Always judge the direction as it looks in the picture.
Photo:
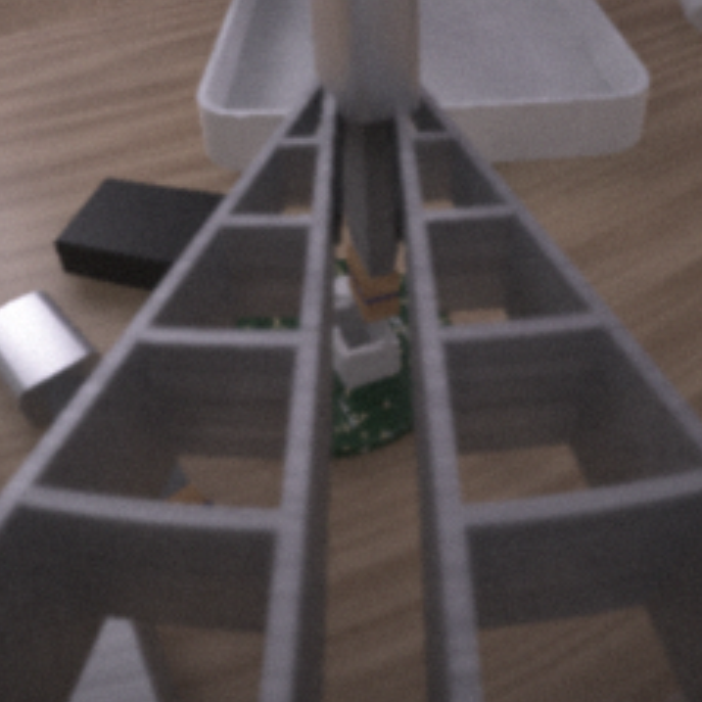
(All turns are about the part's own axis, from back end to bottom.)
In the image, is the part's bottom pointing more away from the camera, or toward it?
Away

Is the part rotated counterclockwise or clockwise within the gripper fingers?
Counterclockwise

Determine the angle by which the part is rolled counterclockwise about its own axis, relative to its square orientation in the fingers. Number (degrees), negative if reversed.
+18
